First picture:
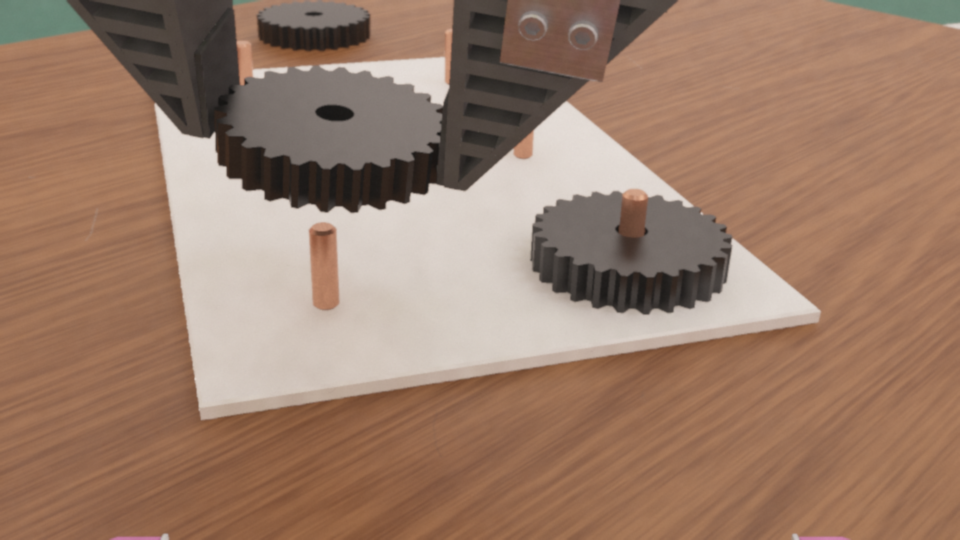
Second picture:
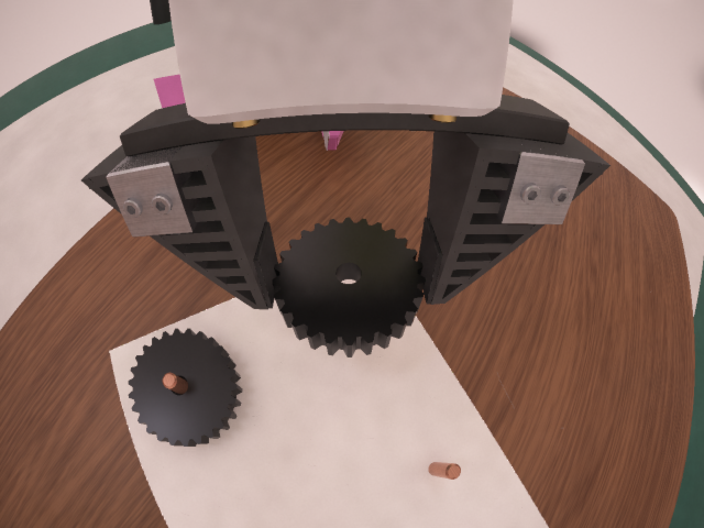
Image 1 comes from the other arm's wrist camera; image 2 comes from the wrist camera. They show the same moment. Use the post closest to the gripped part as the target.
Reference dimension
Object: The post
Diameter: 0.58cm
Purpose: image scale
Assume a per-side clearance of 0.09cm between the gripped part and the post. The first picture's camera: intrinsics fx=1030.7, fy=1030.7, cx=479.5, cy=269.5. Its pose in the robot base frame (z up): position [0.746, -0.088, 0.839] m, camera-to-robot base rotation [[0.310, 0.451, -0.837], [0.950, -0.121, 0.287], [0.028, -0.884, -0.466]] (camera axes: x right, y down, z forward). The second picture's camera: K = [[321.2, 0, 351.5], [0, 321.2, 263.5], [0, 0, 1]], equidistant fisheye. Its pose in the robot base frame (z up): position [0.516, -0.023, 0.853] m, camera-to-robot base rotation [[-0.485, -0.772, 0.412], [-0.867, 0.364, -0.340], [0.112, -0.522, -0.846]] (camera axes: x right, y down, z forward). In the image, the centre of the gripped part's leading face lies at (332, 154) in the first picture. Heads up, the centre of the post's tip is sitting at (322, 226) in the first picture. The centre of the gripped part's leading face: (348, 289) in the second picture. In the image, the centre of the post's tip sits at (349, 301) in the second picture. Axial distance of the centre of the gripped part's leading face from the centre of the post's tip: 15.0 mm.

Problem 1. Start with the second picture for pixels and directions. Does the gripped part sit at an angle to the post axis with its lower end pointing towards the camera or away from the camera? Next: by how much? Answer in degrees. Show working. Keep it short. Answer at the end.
Lower end at (348, 289)
10 mm back along its center line: (348, 271)
If it were straight, that would be at (352, 273)
The difference has a component of 1.6 px away from the camera
At about 2.93 px/mm, that's 1.6 / 2.93 = 0.5 mm
Its back end leans asin(0.5 / 10) = 3° that way, so its lower end points towards the camera
So: towards, 3 deg
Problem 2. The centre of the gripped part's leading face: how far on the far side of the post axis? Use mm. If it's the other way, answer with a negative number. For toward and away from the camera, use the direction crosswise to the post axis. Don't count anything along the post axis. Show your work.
The second picture: lower end at (348, 289), post at (349, 301)
The first picture: lower end at (332, 154), post at (322, 226)
Let g be the gap along the axis, d the offset away from the second picture's camera, and s the offset to the right in the second picture
s ≈ -1.3 mm
In the second picture it looks 3.7 mm out along the axis: 0.43 g + 0.9 d + 0.01 s = 3.7
In the first picture it looks 14.4 mm out along the axis: 0.9 g - 0.36 d + 0.23 s = 14.4
Solving: g = 15.1 mm, d = -3.1 mm
So: -3.1
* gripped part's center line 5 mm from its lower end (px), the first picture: (333, 132)
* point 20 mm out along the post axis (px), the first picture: (318, 134)
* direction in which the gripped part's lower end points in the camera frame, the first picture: [-0.12, 0.83, 0.55]
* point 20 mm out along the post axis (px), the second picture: (356, 274)
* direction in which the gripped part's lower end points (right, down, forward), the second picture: [0.00, 0.59, 0.81]
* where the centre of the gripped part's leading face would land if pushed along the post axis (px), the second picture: (344, 308)
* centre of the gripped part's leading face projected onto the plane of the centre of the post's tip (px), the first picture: (335, 222)
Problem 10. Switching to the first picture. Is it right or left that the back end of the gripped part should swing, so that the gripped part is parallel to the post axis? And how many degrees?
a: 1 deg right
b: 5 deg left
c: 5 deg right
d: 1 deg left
b
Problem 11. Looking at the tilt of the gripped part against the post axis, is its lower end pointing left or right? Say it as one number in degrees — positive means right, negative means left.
-5
